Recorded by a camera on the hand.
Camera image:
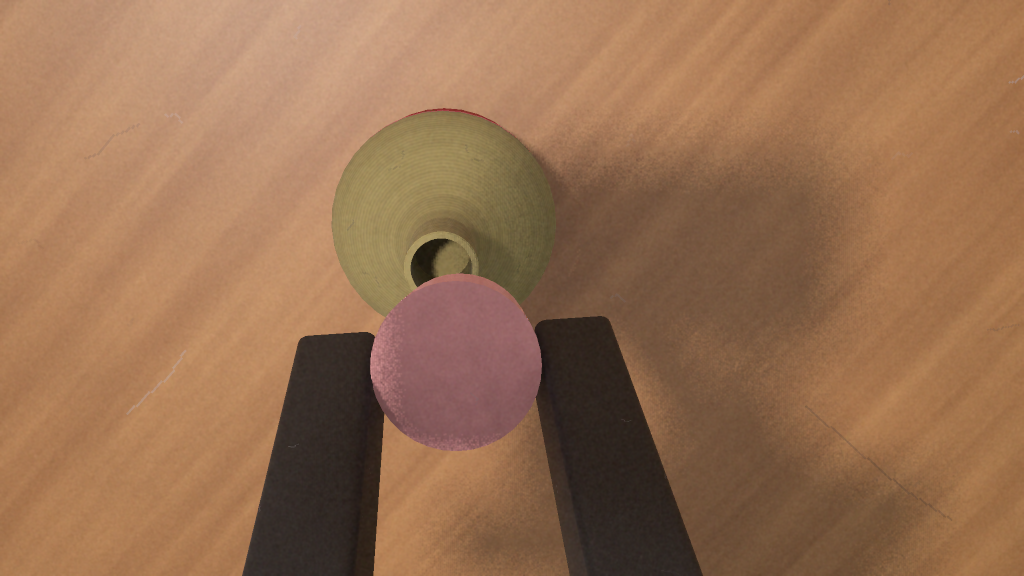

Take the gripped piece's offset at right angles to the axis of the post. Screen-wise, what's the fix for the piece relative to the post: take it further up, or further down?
Take it further up on the screen.

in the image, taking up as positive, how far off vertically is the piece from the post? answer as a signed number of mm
-2.2 mm

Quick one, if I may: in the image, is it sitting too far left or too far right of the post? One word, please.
right

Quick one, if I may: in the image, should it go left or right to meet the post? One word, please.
left

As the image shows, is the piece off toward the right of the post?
Yes

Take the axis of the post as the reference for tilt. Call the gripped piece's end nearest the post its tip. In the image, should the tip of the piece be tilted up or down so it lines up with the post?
up

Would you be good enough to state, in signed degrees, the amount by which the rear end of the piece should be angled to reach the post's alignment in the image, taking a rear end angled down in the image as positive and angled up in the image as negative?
+9°

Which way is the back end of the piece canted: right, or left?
It's canted left.
